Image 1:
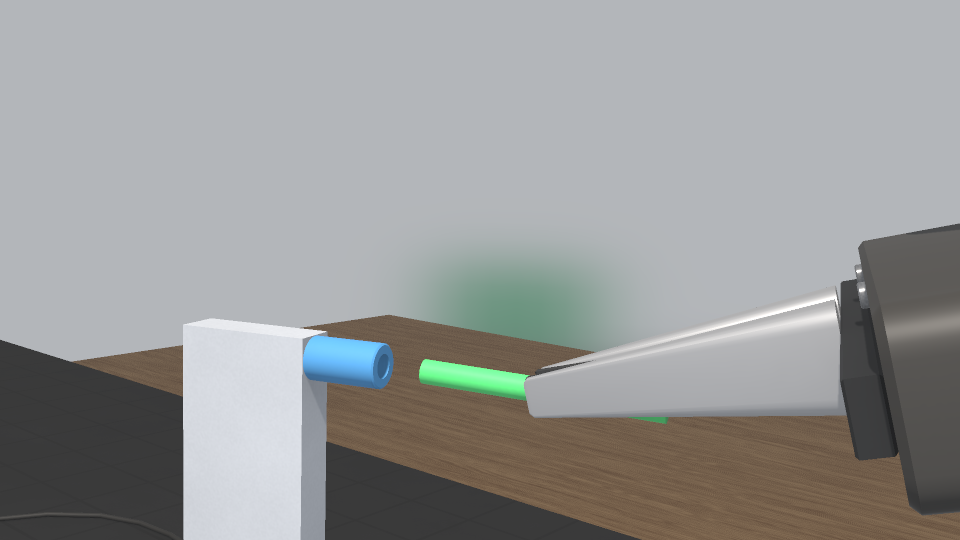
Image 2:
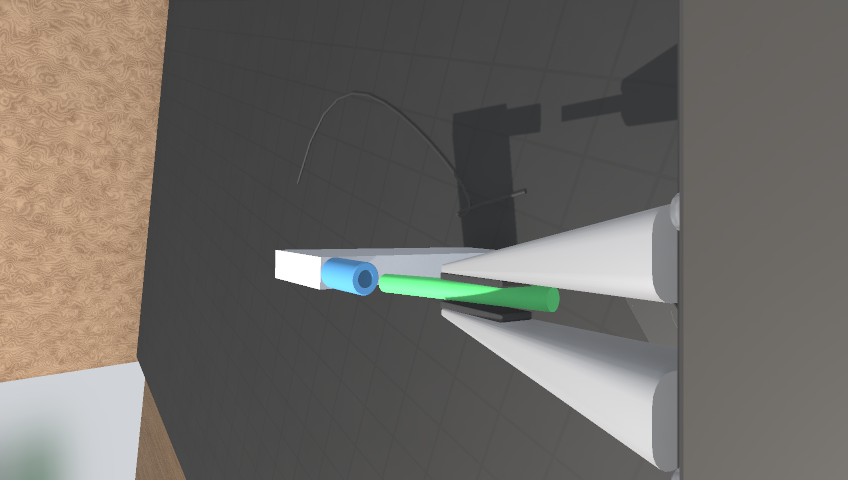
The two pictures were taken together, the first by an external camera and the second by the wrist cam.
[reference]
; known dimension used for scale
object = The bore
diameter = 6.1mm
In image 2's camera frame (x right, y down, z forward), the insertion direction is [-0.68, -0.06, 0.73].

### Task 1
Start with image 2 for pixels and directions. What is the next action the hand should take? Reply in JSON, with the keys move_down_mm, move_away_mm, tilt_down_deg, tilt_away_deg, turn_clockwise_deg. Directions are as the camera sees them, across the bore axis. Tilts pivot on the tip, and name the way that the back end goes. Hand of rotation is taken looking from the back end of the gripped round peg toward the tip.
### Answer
{"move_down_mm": 0.0, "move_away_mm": 0.0, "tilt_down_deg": 4, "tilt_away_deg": -2, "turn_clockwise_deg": 0}
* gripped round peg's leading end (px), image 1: (424, 371)
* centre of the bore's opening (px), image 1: (383, 366)
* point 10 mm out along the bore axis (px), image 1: (420, 371)
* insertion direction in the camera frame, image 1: [-0.92, -0.07, 0.38]
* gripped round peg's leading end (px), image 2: (385, 282)
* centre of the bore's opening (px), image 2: (365, 278)
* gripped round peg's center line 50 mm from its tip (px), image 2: (522, 296)
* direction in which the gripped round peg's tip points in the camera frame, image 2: [-0.71, 0.00, 0.70]
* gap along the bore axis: 10.9 mm
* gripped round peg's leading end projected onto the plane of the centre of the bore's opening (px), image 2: (365, 278)
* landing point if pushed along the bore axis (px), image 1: (383, 366)
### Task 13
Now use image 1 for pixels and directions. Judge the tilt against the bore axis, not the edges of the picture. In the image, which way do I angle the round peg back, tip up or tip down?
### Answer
Tip down
